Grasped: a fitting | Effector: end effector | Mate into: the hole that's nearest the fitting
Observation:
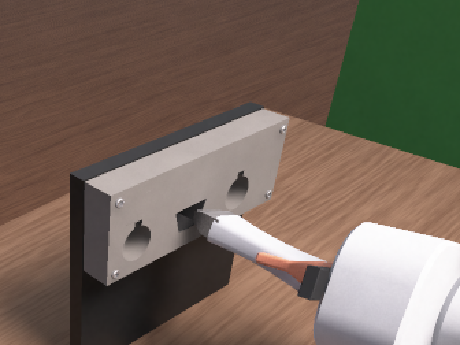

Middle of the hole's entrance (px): [189, 217]
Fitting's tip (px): [199, 215]
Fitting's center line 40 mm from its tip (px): [256, 246]
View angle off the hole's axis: 58 deg
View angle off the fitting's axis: 58 deg
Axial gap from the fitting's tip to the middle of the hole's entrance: 2.1 mm

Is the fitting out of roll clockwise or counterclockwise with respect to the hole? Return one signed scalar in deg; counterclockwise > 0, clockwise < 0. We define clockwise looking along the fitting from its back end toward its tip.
-18

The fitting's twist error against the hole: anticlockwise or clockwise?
The twist error is clockwise.

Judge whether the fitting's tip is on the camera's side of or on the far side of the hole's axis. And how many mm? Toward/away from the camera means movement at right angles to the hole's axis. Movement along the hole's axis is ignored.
Far side, 4.8 mm

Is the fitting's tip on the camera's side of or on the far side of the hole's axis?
Far side

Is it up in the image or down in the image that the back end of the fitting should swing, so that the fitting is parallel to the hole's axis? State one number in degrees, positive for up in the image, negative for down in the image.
1
